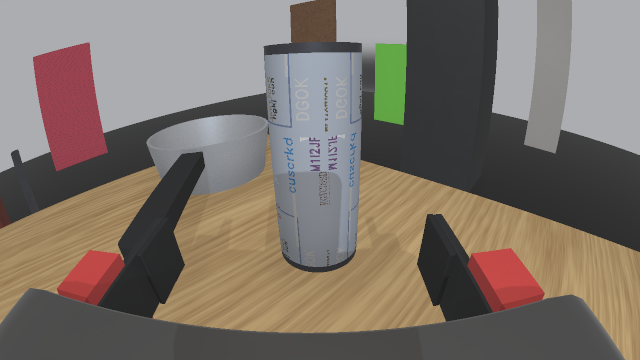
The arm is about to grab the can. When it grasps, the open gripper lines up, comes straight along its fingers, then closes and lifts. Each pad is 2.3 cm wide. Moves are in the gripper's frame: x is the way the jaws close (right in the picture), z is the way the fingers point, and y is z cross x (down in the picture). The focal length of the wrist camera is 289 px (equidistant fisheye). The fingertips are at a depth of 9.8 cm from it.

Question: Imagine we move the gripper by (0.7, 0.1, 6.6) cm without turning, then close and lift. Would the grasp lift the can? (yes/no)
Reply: no
